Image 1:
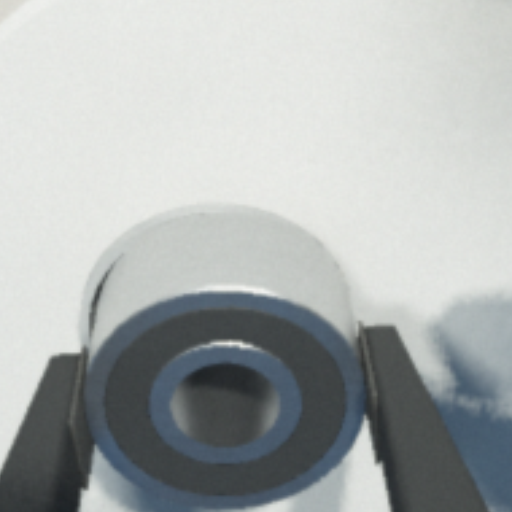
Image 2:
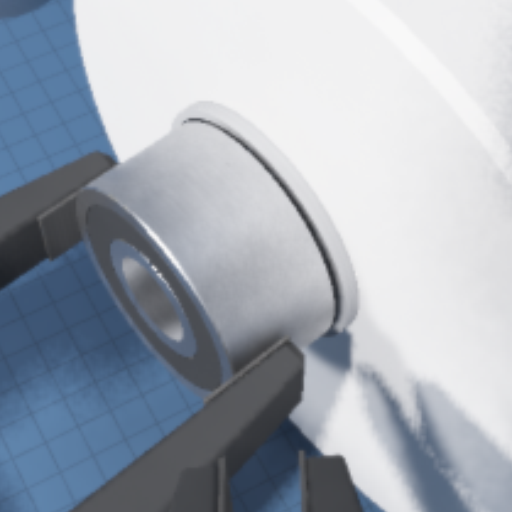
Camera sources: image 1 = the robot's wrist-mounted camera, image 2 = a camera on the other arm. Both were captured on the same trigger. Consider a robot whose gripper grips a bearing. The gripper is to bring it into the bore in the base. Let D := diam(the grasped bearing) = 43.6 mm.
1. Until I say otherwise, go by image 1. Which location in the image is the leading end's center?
(225, 321)
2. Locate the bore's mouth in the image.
(216, 328)
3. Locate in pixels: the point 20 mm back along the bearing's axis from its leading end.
(225, 400)
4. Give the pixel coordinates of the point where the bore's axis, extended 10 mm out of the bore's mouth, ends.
(216, 366)
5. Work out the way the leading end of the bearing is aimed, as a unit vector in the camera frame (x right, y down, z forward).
[-0.02, -0.44, 0.90]
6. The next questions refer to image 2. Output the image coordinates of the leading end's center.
(250, 230)
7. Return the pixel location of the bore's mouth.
(254, 226)
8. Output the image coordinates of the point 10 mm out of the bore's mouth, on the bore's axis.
(210, 257)
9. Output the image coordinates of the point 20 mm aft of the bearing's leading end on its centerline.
(158, 294)
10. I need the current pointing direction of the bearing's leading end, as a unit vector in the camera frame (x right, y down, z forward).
[0.75, -0.52, 0.39]
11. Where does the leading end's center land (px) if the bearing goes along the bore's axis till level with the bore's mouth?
(261, 222)
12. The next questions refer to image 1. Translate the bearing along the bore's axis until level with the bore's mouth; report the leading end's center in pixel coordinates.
(225, 312)
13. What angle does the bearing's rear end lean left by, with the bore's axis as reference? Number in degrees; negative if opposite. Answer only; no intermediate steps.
0.5
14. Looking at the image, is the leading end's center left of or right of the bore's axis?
Right
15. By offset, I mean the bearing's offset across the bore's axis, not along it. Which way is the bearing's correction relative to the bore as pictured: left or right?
Left
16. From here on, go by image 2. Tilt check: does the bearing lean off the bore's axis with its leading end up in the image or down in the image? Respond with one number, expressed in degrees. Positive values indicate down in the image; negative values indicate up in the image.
1.0
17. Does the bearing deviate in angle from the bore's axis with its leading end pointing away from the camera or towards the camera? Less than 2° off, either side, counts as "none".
none
